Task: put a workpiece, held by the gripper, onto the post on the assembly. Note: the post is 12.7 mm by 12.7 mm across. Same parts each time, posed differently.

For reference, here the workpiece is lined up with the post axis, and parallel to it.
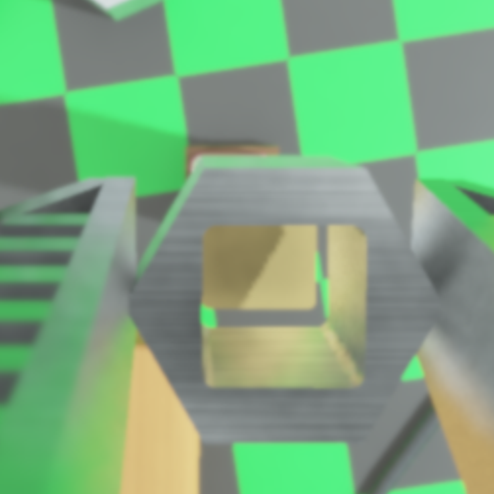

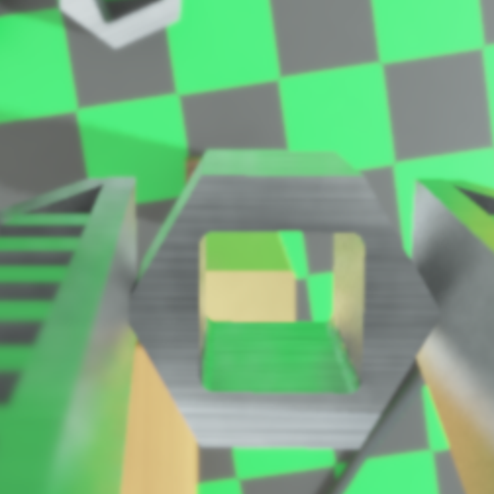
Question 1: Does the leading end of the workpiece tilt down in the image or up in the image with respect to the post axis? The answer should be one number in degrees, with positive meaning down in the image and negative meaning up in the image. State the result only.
3
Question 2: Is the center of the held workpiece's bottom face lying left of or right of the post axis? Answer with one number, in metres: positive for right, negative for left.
0.0006
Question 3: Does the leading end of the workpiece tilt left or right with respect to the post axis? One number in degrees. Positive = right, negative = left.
2
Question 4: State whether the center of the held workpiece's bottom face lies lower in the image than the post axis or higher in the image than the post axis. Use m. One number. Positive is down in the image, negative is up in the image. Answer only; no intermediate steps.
-0.0156

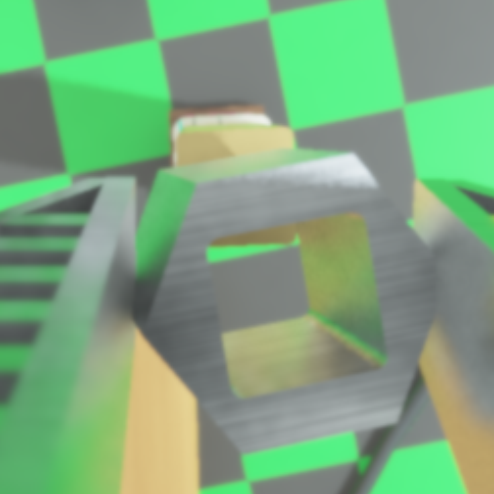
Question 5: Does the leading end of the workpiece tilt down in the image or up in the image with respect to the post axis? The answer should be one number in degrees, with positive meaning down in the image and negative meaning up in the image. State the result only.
1
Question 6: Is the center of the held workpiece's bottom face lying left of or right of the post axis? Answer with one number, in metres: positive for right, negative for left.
0.0000
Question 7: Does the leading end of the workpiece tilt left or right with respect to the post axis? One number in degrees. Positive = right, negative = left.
-8
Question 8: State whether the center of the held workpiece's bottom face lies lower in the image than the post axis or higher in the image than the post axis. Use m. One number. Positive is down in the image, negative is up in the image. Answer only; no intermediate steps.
0.0074

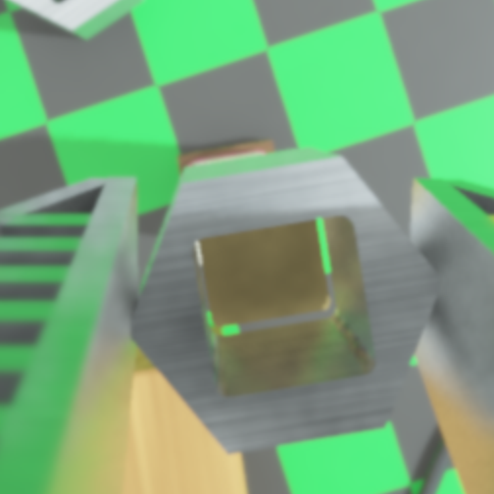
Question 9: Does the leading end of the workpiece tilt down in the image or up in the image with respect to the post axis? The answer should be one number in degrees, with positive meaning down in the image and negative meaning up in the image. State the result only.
0
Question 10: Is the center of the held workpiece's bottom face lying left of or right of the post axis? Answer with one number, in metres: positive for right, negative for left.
0.0000
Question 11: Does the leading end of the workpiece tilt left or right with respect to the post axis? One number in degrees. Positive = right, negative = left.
0
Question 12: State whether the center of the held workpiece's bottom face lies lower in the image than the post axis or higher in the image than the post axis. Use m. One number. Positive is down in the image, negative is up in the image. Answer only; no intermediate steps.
0.0000

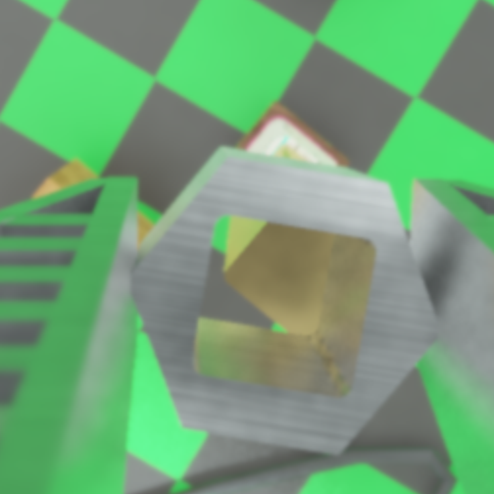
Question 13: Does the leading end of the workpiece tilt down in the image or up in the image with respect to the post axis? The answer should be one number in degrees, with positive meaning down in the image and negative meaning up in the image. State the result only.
4
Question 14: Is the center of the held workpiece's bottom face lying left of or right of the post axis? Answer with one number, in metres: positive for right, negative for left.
-0.0043
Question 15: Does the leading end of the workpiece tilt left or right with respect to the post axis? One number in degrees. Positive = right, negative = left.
-3
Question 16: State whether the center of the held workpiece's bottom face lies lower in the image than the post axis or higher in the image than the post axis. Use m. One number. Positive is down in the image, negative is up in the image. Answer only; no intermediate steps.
-0.0015

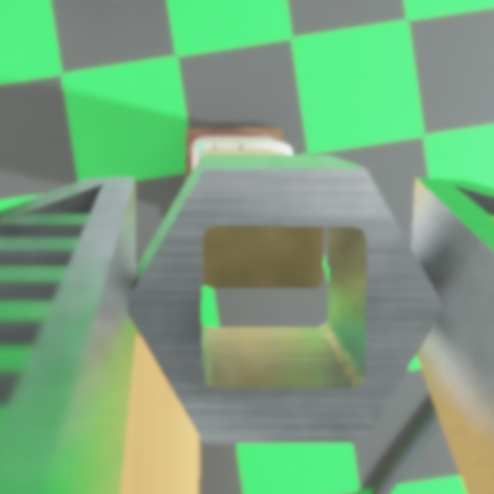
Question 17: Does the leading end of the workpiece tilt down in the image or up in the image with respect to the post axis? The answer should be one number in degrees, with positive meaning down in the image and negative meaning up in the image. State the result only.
0
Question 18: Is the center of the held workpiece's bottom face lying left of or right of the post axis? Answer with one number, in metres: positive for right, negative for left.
-0.0001
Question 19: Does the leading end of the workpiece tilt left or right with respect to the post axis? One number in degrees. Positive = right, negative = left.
0
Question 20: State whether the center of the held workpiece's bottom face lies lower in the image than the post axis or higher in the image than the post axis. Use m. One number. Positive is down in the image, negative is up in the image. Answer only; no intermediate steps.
0.0033

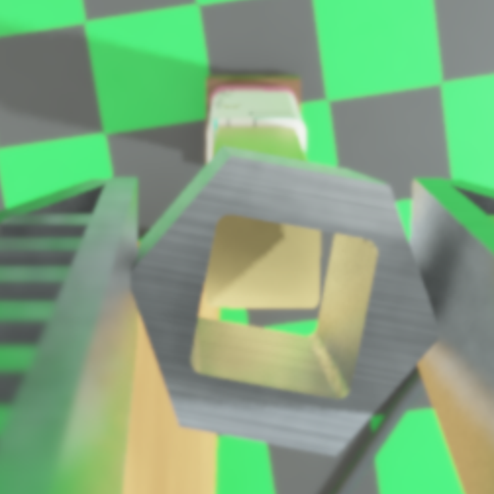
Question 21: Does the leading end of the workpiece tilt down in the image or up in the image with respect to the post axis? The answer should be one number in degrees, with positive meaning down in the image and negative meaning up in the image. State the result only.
8
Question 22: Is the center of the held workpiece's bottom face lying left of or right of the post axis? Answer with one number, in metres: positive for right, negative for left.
-0.0001
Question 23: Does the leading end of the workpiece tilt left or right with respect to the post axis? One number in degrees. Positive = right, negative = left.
-2
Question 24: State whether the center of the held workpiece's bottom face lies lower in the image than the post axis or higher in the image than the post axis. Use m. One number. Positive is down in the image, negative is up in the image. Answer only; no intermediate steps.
-0.0017

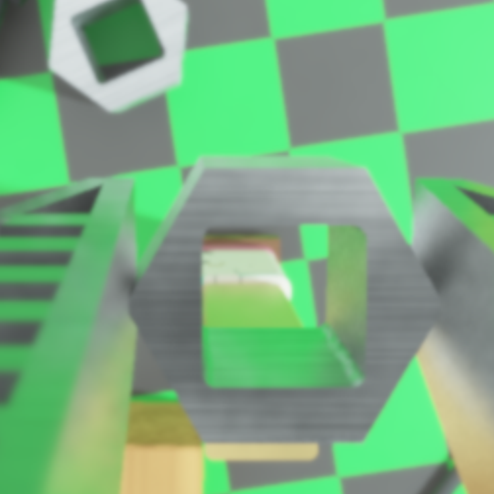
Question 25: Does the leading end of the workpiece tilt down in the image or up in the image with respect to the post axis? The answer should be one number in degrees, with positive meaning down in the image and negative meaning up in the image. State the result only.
0
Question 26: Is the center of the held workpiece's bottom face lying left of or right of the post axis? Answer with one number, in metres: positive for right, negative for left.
-0.0005
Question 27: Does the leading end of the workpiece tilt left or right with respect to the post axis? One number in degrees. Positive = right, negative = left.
0
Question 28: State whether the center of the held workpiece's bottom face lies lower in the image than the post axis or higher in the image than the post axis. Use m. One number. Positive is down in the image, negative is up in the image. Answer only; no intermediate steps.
-0.0173
